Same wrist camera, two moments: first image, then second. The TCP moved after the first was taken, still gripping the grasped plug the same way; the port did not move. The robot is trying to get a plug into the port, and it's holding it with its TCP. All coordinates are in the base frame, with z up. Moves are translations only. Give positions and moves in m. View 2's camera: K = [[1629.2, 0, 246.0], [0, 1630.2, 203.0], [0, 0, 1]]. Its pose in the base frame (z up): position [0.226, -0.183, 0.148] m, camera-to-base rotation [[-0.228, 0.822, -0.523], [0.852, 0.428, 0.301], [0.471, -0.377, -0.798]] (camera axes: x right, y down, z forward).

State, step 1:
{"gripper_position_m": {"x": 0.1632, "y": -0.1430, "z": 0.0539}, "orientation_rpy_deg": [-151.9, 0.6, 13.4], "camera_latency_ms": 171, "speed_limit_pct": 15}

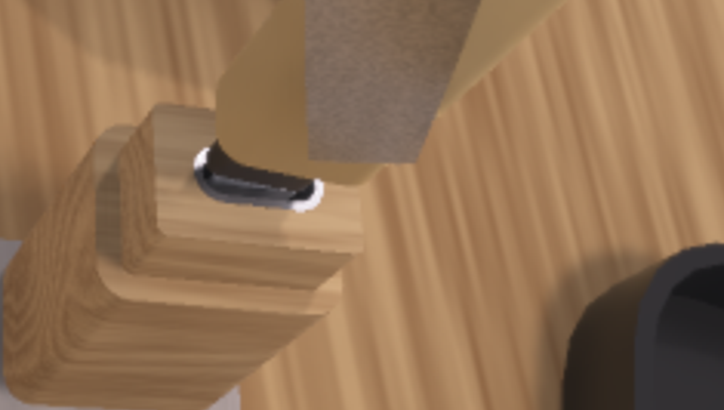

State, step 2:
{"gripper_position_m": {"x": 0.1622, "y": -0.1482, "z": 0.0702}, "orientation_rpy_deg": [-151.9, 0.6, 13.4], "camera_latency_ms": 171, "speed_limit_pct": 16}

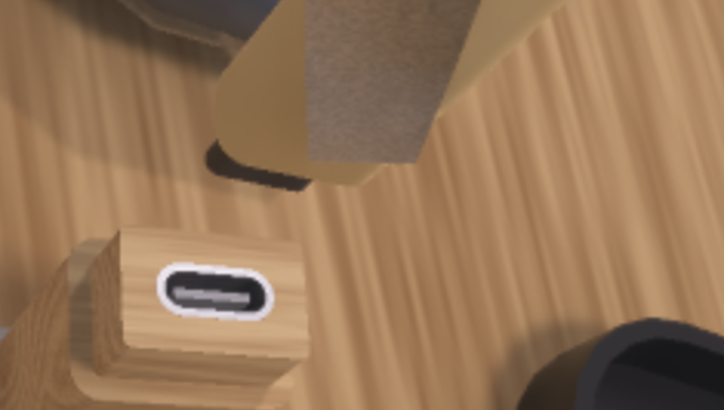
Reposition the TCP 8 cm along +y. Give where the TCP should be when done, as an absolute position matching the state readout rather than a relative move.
{"x": 0.1622, "y": -0.0682, "z": 0.0702}
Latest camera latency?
171 ms
